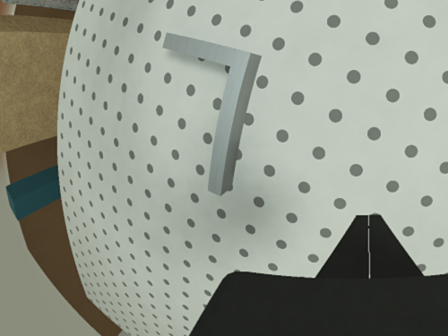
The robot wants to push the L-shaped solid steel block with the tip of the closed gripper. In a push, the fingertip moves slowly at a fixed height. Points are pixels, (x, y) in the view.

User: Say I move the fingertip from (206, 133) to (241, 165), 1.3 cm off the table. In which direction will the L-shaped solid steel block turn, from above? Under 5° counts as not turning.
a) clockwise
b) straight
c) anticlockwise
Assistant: c
